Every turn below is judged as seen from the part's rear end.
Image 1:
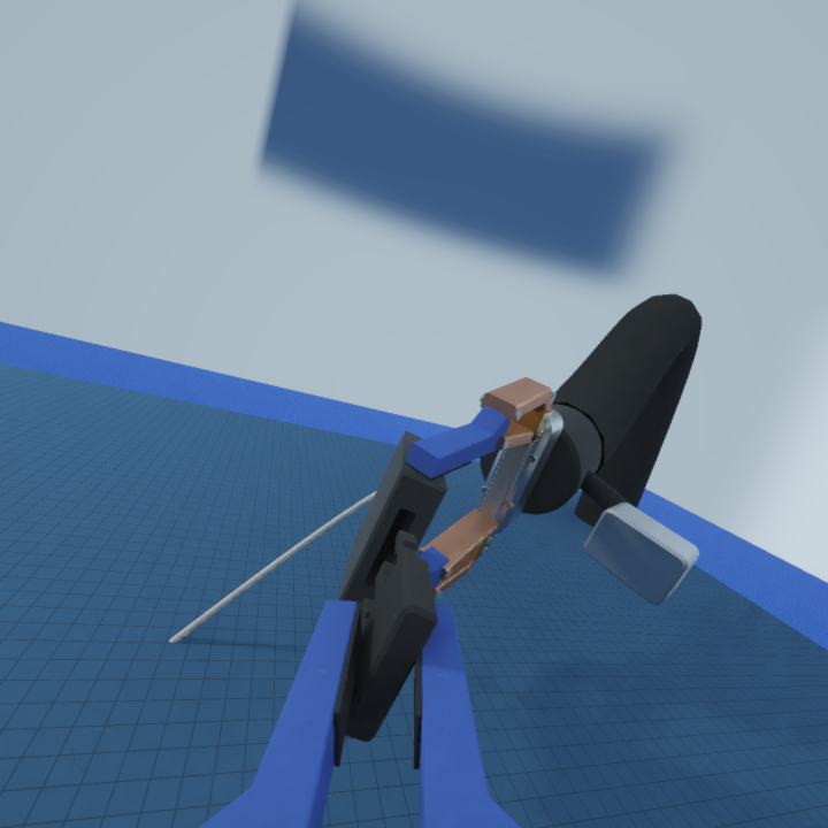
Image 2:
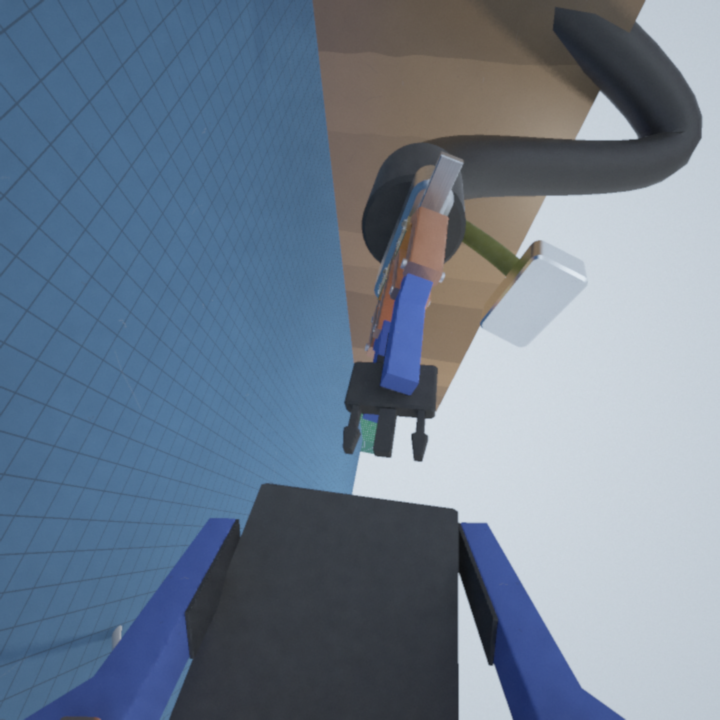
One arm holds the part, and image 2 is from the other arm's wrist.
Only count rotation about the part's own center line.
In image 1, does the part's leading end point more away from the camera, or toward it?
away
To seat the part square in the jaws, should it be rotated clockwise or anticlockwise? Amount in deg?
23.8° anticlockwise
